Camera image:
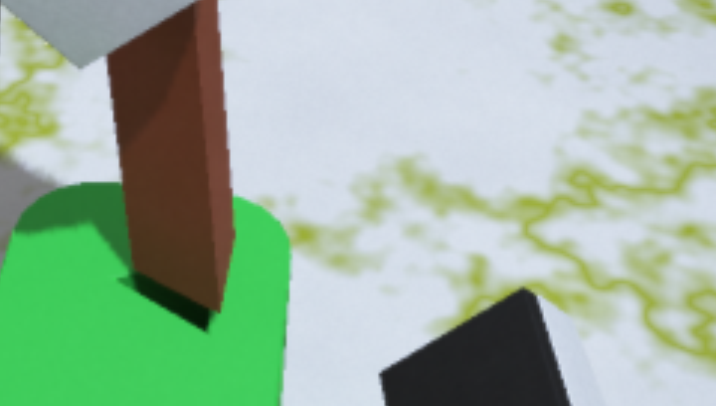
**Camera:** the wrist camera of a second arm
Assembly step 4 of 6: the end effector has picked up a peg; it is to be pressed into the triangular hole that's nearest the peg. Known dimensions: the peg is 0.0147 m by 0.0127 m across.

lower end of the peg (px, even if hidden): [196, 276]
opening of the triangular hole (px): [180, 284]
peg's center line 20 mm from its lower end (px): [184, 157]
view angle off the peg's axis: 47°
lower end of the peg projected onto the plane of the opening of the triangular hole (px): [196, 286]
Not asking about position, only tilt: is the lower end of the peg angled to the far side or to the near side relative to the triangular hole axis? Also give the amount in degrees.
3° to the near side
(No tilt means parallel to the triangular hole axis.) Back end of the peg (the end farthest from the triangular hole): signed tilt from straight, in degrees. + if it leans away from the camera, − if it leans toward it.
3°
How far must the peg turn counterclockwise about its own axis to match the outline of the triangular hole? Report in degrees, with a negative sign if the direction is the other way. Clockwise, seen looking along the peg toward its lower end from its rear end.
2
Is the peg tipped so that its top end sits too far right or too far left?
left
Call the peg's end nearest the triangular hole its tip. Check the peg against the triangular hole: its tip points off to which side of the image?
Right
